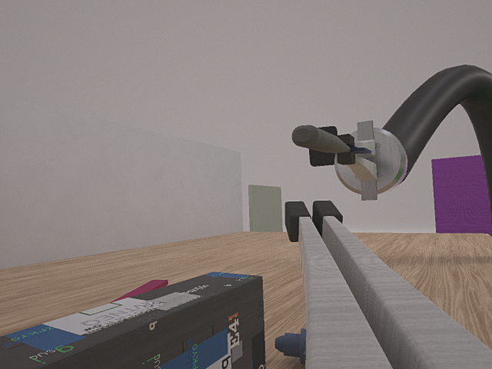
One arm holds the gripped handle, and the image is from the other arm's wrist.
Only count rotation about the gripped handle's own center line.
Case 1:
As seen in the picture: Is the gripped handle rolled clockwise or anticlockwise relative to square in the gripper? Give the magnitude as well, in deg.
clockwise, 4 deg
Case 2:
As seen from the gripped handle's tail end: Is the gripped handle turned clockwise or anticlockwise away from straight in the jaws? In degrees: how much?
anticlockwise, 4 deg
